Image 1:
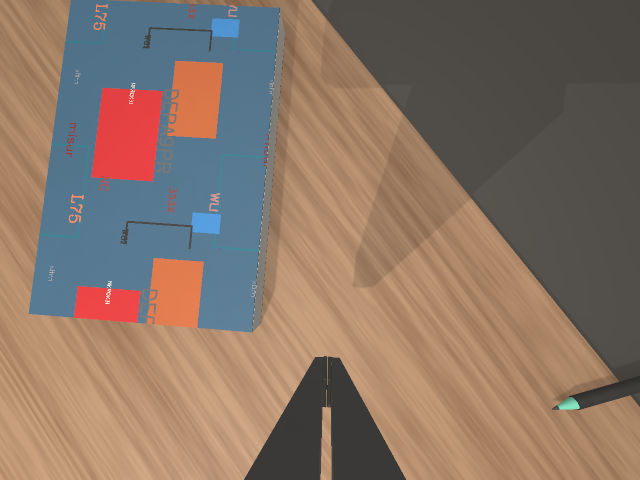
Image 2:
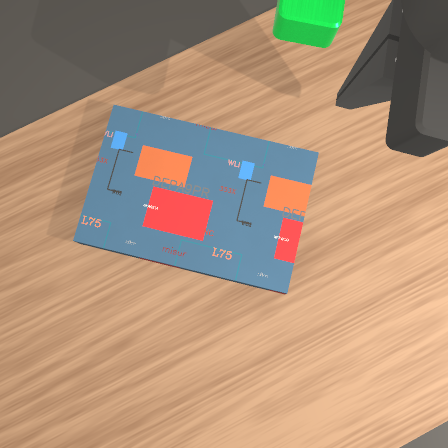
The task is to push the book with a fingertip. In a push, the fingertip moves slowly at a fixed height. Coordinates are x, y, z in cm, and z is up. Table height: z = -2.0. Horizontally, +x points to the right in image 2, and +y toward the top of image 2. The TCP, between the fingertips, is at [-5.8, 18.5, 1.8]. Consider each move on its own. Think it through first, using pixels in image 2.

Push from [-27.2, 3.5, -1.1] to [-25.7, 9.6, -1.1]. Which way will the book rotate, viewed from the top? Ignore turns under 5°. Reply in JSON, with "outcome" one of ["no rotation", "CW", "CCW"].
Center of mass: [198, 198]
Path: [86, 286] to [107, 214]
Looking along the push, its line passes 7.2 cm left of the center of mass.
Pushing on the left turns it clockwise.
Answer: {"outcome": "CW"}

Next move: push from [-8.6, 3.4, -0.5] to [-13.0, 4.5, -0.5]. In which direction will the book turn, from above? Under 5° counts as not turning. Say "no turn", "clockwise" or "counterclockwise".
Center of mass: [198, 198]
Path: [310, 286] to [256, 273]
Looking along the push, its line passes 5.1 cm left of the center of mass.
Pushing on the left turns it clockwise.
Answer: clockwise

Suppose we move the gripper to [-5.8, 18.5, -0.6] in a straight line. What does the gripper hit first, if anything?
Path of the gripper's tip: [342, 102] to [336, 113]
Height above the table: 3.8 cm to 1.4 cm
Nothing is in the way.
Answer: Nothing

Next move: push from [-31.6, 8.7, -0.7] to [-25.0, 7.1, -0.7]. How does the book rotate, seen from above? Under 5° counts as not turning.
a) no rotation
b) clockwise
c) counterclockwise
Center of mass: [198, 198]
Path: [35, 224] to [113, 243]
Looking along the push, its line passes 5.5 cm right of the center of mass.
Pushing on the right turns it counterclockwise.
Answer: c

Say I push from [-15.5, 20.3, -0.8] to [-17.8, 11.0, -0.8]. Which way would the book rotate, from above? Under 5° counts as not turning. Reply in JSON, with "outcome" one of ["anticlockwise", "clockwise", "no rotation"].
Center of mass: [198, 198]
Path: [225, 95] to [199, 198]
Looking along the push, its line passes 0.1 cm left of the center of mass.
That leaves almost no lever to turn it.
Answer: {"outcome": "no rotation"}

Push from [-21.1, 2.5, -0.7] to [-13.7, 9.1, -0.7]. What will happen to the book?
Center of mass: [198, 198]
Path: [158, 298] to [247, 219]
Looking along the push, its line passes 4.2 cm right of the center of mass.
Pushing on the right turns it counterclockwise.
Answer: It slides, and turns counterclockwise by about 30° (seen from above).
